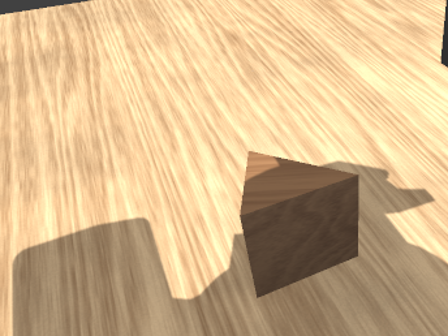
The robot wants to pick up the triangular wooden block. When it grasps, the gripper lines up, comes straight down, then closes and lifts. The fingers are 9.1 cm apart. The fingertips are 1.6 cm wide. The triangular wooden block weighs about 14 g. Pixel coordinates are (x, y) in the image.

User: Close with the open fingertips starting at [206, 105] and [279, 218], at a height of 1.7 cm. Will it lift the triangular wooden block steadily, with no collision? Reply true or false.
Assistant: false
